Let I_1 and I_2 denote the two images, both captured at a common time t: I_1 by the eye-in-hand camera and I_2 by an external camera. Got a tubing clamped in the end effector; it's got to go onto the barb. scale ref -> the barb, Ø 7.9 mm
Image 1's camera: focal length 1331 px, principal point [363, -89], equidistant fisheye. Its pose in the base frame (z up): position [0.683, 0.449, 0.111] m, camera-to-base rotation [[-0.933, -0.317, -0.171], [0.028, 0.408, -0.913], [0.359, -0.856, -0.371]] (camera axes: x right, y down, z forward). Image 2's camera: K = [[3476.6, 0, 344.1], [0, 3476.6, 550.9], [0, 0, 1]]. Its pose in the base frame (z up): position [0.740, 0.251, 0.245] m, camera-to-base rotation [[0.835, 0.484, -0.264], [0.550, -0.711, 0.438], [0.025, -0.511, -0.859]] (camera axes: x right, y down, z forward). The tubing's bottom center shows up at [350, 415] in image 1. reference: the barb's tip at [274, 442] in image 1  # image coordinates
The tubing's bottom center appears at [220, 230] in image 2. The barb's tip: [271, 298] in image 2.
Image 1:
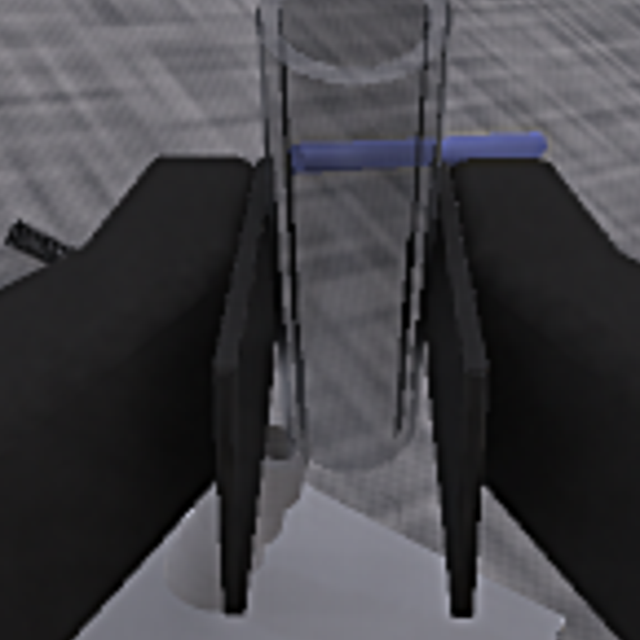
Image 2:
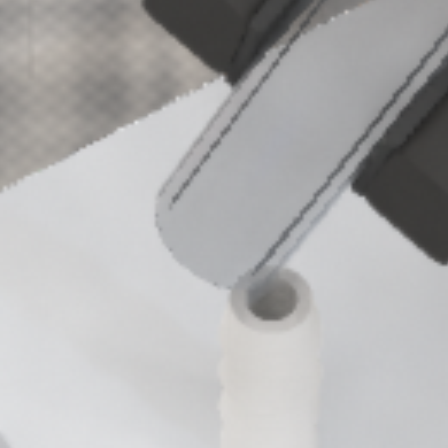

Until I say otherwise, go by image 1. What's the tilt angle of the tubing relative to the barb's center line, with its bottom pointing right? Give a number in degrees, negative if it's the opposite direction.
14

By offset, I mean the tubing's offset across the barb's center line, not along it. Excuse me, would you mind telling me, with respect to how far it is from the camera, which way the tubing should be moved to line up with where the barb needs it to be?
Nearer the camera

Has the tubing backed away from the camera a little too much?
Yes

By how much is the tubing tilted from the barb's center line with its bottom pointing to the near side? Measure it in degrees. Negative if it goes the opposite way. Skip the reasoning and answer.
-21
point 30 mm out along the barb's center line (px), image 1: [417, 160]
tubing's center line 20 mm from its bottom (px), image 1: [351, 270]
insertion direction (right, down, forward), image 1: [-0.36, 0.86, 0.37]
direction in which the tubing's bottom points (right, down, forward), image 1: [-0.01, 0.78, 0.62]
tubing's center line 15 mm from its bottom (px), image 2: [310, 113]
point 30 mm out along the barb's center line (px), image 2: [274, 40]
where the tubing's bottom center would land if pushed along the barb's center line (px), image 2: [220, 270]
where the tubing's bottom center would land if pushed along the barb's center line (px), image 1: [328, 455]

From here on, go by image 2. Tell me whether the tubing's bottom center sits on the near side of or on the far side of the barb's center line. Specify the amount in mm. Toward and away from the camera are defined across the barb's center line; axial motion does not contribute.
far side, 2.5 mm

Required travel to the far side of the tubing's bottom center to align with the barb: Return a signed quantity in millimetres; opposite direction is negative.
-2.5

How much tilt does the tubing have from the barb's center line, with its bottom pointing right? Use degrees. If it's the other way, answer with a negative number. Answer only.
-25

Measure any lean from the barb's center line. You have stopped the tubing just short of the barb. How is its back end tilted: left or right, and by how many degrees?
Right, 25°

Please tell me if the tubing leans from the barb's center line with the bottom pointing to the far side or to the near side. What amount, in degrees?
near side, 1°
